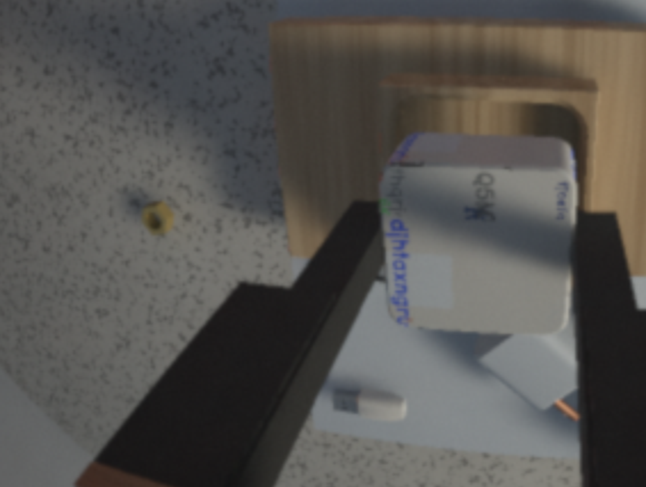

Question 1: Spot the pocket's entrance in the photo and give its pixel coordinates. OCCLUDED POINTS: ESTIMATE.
(485, 192)
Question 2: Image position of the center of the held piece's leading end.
(485, 214)
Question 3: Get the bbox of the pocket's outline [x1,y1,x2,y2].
[392, 99, 583, 275]
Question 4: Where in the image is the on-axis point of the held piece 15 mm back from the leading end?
(480, 237)
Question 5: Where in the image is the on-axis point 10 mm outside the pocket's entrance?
(482, 205)
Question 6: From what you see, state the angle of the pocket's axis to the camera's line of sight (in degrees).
23.2
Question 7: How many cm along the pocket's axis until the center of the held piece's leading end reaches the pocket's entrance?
0.9 cm
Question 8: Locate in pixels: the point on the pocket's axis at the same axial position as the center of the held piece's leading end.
(482, 204)
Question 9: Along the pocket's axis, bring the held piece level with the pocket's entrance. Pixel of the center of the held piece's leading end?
(488, 201)
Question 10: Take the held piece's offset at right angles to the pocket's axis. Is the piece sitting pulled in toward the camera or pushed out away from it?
Pushed out away from the camera, 3 mm.
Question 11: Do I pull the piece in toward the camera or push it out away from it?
Pull it in toward the camera, 3 mm.
